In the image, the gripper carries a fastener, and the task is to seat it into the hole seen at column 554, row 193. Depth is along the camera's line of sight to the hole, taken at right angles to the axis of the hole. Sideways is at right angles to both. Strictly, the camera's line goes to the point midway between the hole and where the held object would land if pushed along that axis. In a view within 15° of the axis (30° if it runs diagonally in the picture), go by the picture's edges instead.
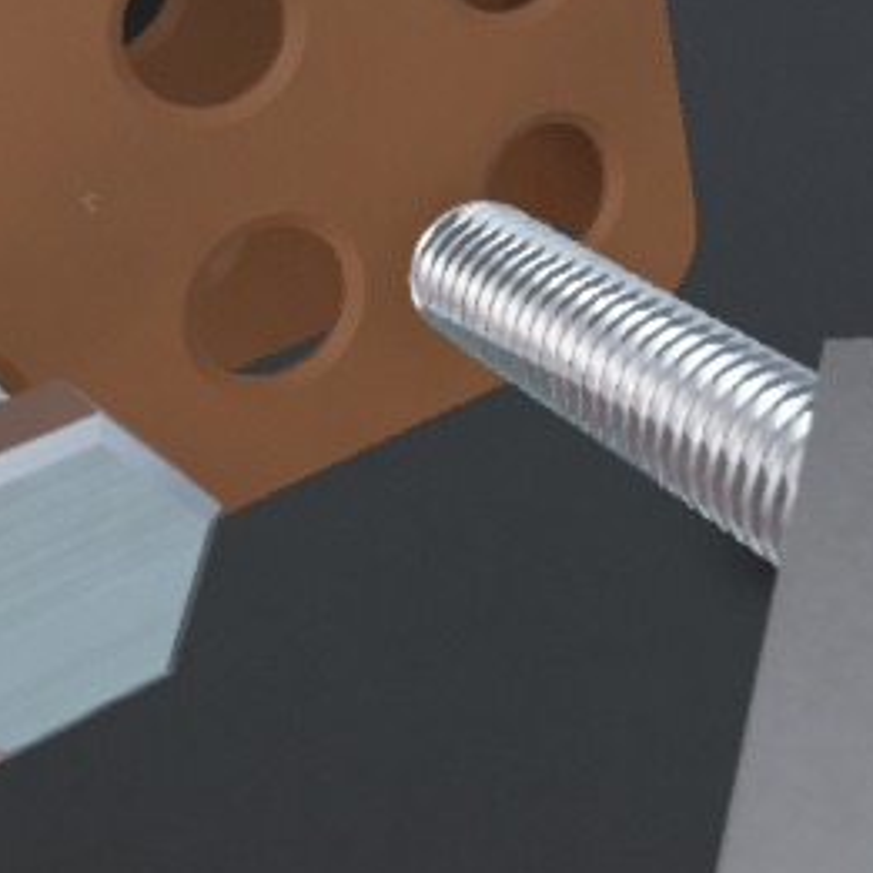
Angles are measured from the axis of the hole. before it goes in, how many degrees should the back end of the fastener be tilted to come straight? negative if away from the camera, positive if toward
-2°

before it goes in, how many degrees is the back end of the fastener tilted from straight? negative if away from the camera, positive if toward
+2°

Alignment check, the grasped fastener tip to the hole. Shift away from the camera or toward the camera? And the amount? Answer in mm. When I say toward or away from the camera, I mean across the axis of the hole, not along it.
Away, 7 mm

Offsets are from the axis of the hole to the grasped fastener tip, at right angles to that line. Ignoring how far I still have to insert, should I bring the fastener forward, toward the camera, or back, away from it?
I should bring it back.
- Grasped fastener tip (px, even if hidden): (470, 265)
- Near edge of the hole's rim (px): (501, 167)
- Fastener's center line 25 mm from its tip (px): (584, 335)
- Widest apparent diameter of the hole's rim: 142 px
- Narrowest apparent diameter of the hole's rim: 114 px
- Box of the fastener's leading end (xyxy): [410, 203, 527, 326]
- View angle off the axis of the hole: 36°
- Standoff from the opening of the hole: 2 mm
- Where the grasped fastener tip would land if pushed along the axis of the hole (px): (462, 261)
